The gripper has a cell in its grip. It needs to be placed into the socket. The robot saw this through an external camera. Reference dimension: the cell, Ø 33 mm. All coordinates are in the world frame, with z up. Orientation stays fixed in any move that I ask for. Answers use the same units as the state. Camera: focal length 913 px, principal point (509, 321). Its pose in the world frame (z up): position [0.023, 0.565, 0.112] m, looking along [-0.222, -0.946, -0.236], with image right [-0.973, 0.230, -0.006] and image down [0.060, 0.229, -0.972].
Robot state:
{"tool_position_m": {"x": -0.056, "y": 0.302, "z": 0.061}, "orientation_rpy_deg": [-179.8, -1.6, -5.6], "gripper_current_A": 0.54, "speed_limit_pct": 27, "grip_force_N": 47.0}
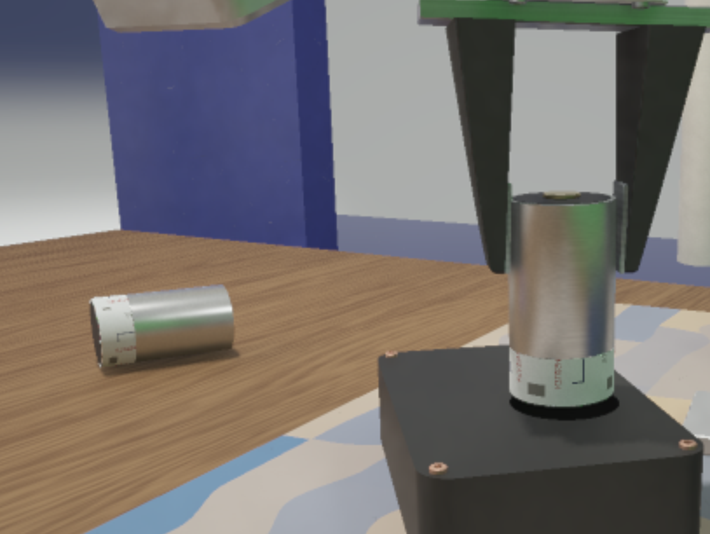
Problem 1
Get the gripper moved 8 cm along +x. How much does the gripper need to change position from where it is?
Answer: {"x": 0.080, "y": 0.000, "z": 0.000}
